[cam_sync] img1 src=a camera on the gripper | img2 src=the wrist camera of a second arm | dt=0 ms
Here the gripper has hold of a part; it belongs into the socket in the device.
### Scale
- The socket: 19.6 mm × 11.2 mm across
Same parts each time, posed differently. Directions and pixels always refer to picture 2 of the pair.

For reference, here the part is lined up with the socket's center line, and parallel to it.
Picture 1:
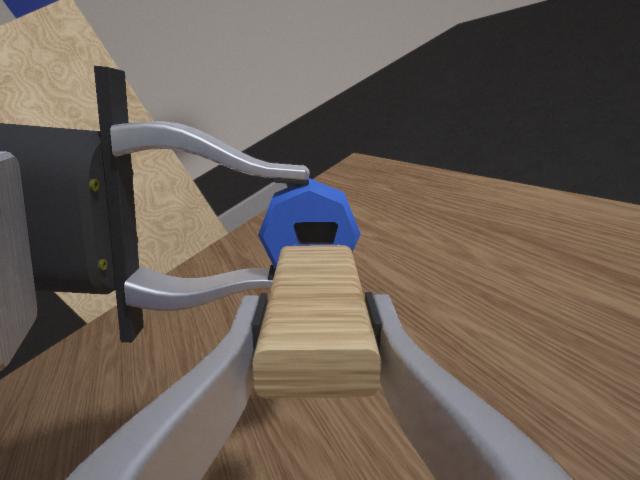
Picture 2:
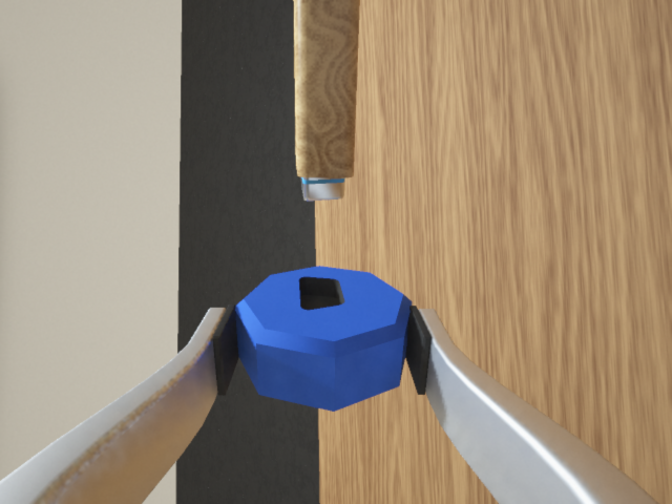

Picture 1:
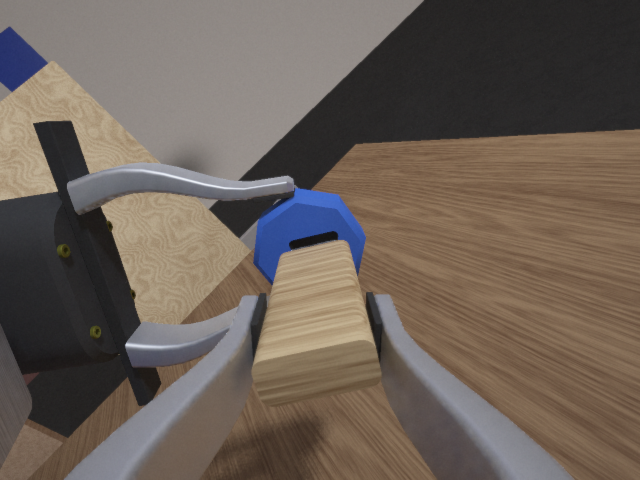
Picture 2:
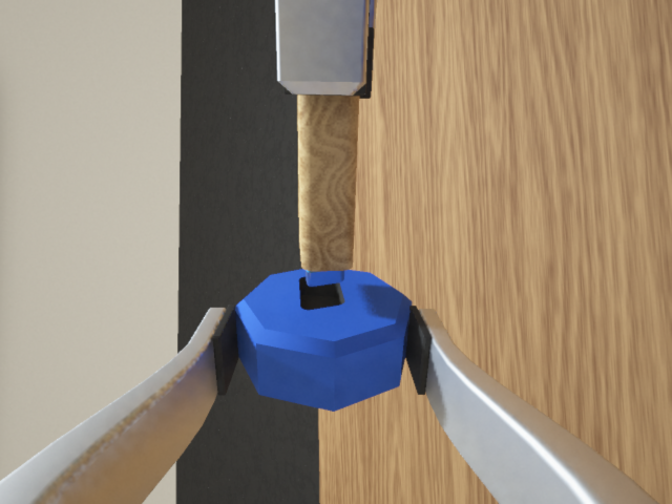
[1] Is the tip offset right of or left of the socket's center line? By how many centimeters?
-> Right, 0.06 cm
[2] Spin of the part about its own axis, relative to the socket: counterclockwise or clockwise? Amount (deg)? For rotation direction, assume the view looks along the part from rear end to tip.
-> 0°
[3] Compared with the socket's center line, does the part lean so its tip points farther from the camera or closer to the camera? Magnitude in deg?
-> 0°
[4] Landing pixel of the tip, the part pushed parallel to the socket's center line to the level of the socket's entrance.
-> (323, 291)
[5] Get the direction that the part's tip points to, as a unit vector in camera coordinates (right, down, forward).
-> [-0.02, 0.94, 0.35]

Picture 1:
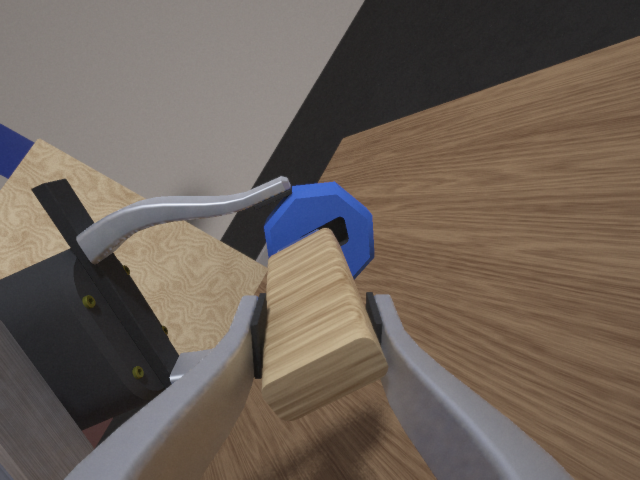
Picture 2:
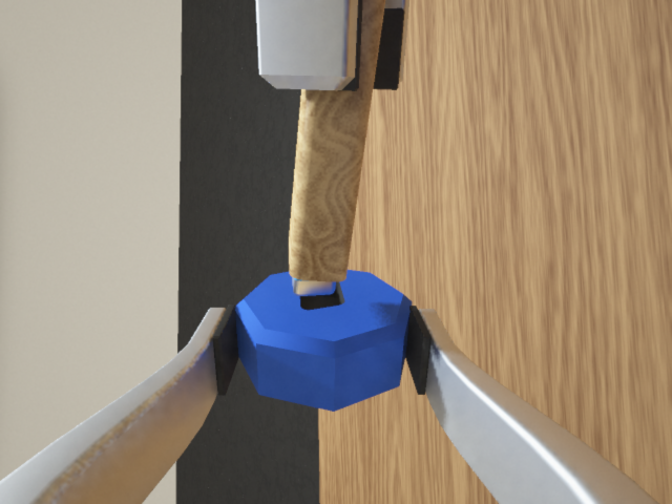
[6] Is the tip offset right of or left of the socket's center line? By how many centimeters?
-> Left, 0.22 cm
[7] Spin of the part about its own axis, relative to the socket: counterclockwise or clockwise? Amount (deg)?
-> 0°
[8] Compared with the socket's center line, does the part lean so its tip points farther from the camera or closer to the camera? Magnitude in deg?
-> Closer, 1°
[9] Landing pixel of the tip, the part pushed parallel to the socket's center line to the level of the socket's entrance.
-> (312, 308)
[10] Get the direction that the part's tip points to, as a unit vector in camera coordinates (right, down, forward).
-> [-0.12, 0.94, 0.33]
